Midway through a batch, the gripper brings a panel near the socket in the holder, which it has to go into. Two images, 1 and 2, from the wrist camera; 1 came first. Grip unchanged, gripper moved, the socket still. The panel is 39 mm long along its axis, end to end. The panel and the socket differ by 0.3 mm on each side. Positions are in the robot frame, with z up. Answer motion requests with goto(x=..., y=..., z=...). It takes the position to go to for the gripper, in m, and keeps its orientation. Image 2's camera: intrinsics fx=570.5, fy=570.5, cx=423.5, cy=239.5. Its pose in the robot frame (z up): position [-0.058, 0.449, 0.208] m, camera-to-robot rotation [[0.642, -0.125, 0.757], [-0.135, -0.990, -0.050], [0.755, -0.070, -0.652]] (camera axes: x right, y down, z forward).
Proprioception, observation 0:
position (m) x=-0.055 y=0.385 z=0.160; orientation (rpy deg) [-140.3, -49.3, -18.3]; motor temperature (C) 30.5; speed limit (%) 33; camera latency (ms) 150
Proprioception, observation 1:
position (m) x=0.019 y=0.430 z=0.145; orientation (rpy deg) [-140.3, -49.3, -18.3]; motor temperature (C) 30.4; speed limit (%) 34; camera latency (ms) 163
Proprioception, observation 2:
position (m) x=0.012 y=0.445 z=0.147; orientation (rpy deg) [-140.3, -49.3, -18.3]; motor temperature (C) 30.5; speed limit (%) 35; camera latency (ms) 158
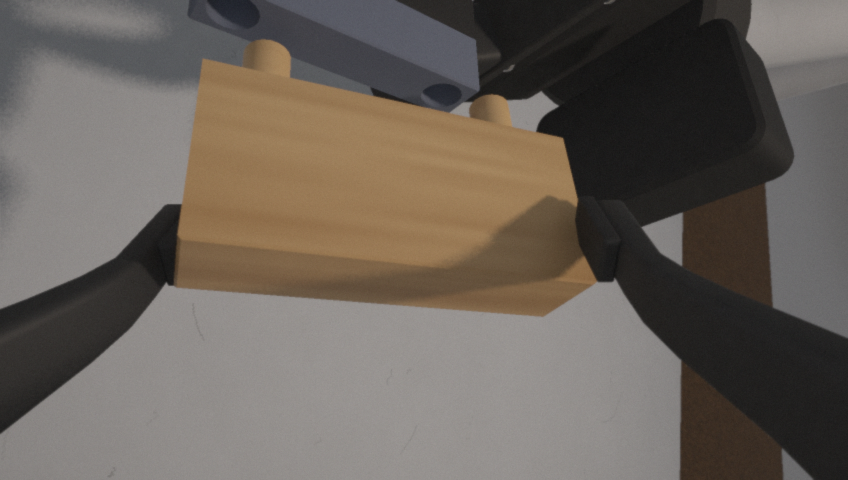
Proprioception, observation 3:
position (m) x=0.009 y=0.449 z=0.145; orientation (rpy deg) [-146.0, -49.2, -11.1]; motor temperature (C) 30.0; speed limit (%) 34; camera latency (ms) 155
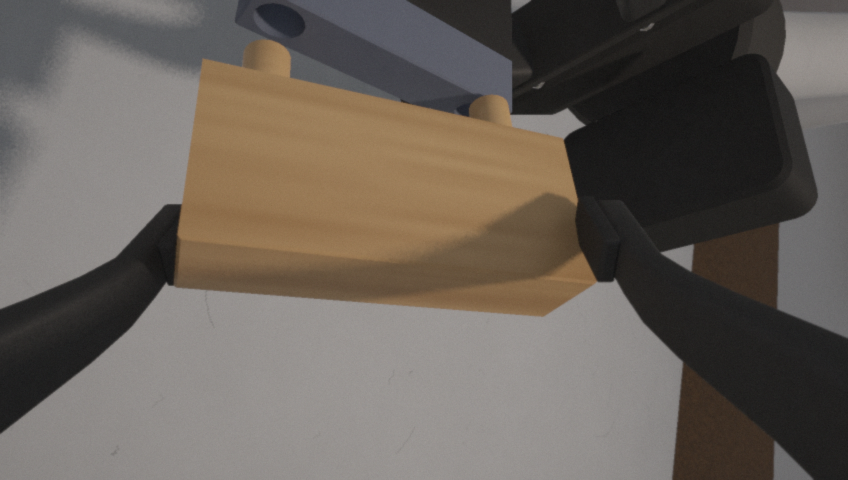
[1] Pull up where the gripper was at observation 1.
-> x=0.019 y=0.430 z=0.145
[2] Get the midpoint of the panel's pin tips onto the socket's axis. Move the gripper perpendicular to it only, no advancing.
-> goto(x=0.009, y=0.449, z=0.145)
